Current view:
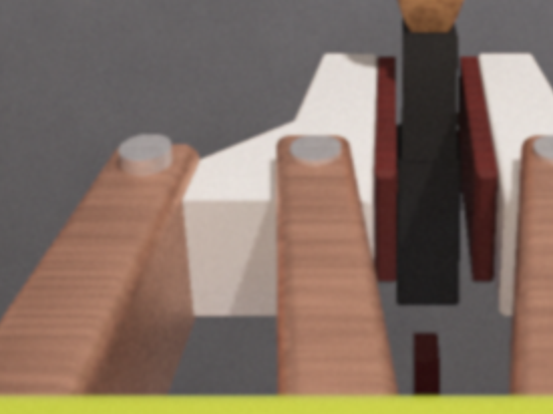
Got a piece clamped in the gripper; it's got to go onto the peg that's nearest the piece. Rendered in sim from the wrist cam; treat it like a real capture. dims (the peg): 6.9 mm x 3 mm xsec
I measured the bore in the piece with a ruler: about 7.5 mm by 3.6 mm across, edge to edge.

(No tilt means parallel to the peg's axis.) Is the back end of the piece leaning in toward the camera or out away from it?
toward

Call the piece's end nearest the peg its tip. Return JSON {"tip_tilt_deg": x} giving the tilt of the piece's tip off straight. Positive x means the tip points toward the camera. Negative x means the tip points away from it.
{"tip_tilt_deg": -5}
